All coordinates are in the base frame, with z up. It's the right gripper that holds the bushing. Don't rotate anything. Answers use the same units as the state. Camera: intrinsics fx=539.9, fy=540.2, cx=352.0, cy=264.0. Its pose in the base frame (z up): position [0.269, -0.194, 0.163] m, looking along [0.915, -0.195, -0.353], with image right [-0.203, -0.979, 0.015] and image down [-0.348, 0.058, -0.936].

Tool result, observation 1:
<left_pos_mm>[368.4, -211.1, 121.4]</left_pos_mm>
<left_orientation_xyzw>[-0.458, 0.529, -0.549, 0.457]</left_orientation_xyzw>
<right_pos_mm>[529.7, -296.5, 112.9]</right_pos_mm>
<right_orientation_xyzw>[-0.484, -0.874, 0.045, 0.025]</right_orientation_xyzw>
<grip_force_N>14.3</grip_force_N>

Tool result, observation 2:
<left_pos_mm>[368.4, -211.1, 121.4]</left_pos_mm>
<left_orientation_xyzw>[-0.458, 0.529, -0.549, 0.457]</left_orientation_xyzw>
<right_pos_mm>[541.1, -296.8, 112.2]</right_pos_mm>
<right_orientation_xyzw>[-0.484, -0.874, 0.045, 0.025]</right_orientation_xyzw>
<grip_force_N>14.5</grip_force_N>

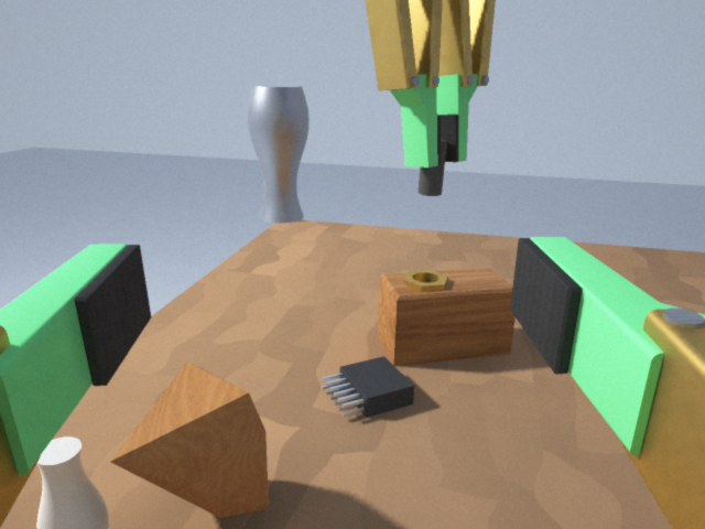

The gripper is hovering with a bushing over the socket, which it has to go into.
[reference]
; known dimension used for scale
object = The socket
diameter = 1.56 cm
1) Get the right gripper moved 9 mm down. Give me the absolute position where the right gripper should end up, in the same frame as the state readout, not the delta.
[541.1, -296.8, 103.2]
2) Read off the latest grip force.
14.5 N
